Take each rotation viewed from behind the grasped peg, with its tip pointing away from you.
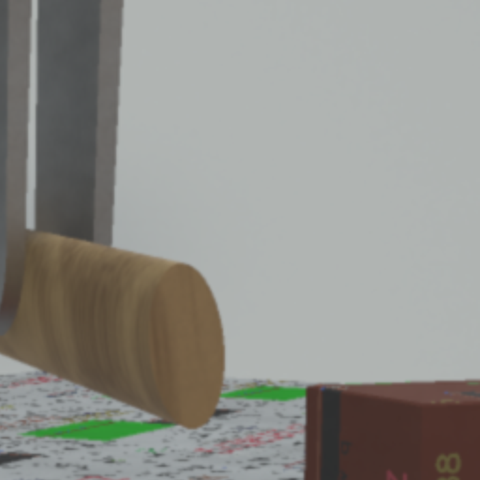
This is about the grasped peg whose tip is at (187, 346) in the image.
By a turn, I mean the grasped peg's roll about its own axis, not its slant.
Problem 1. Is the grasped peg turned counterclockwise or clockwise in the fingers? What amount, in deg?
clockwise, 8.6°

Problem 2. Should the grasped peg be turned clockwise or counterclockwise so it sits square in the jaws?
counterclockwise
